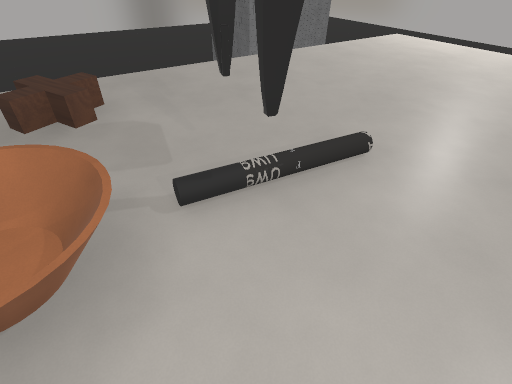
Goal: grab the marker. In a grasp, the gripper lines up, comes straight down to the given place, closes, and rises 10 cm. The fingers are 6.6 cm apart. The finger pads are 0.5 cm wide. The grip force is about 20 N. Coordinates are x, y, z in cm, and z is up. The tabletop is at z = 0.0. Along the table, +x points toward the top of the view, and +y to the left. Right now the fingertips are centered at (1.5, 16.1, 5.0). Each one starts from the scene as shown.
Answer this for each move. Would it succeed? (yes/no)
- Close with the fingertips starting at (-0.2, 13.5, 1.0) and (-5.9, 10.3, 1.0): no
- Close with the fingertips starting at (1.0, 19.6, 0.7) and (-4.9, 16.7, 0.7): yes
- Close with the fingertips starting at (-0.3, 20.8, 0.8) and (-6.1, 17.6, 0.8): yes
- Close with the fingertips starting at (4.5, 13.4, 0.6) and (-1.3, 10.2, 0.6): yes
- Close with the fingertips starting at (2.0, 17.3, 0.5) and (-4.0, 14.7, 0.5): yes
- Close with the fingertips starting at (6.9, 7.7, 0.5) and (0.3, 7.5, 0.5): no
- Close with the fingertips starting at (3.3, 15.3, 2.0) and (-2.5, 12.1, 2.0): no
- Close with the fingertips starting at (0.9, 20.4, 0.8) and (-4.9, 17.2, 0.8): yes
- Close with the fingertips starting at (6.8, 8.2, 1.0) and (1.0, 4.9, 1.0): no
